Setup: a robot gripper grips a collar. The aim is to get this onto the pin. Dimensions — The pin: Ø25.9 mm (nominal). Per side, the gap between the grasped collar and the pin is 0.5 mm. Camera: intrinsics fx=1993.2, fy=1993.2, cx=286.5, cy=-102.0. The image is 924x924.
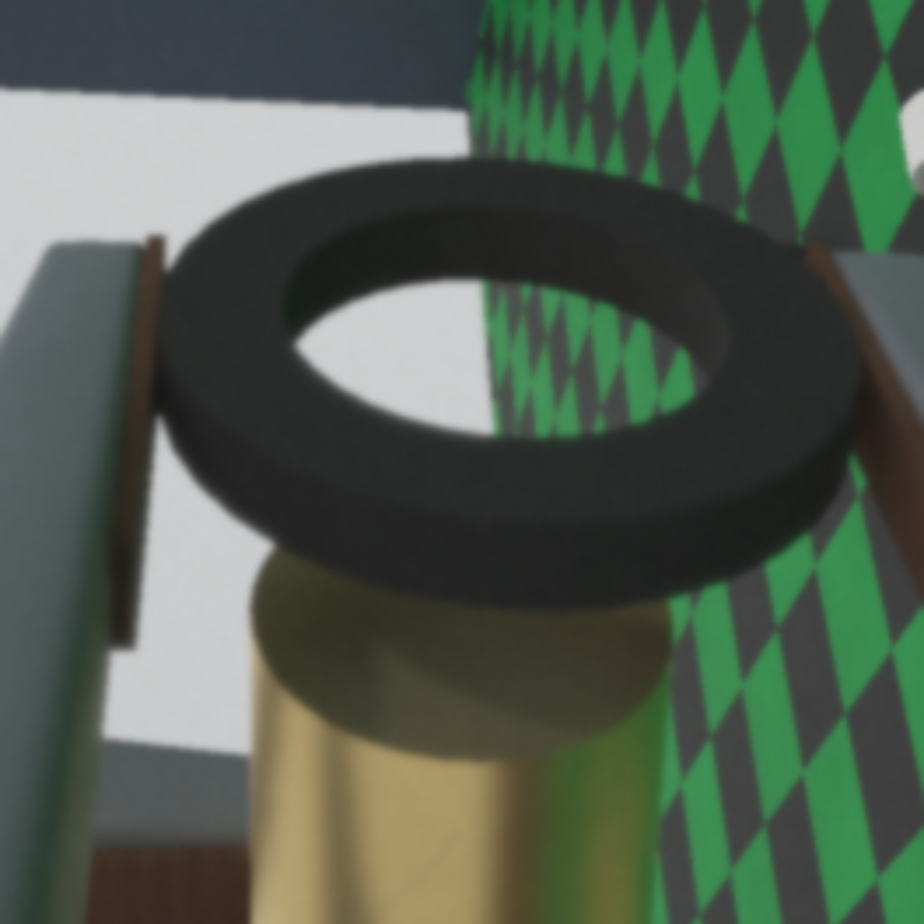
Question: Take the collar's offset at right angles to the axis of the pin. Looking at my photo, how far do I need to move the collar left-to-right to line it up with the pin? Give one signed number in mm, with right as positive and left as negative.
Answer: -1.9 mm
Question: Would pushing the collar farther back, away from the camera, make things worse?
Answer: Yes
